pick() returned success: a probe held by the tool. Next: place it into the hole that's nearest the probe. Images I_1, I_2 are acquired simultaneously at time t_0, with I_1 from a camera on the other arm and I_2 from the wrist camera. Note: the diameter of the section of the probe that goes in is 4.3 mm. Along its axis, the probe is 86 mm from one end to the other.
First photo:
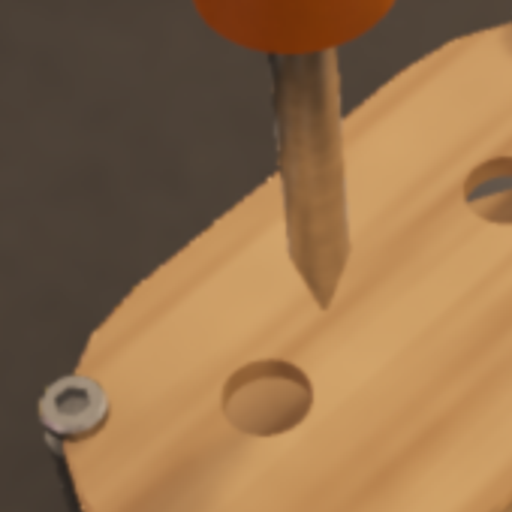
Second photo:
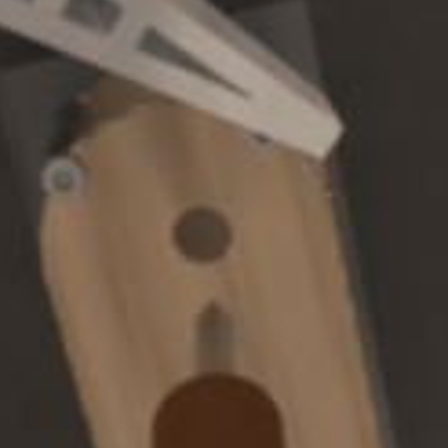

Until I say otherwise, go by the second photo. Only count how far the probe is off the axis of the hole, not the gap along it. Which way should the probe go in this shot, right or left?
It should go left.
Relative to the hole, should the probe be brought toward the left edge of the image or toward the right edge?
It should be brought toward the left edge.
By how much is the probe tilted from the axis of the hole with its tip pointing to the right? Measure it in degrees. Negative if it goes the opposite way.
0
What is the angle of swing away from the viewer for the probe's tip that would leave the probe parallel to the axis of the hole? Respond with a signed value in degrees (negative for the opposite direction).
1
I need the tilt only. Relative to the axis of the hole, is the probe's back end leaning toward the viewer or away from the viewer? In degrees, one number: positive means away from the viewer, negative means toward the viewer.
1
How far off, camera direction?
6.1 mm too far from the camera.
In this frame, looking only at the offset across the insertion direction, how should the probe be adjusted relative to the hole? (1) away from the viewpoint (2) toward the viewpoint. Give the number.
2
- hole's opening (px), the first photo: (266, 397)
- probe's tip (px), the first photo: (324, 307)
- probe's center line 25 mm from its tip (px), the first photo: (303, 64)
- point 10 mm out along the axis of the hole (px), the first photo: (253, 314)
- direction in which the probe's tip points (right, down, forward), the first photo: [0.07, 0.64, 0.76]
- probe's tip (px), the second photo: (212, 302)
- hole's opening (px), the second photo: (202, 235)
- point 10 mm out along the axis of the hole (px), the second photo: (202, 266)
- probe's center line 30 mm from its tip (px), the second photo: (217, 421)
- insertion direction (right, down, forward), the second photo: [0.01, -0.50, 0.87]
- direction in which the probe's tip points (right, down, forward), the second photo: [0.01, -0.52, 0.85]
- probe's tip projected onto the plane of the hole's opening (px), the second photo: (212, 286)
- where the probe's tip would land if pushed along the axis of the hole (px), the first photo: (329, 347)
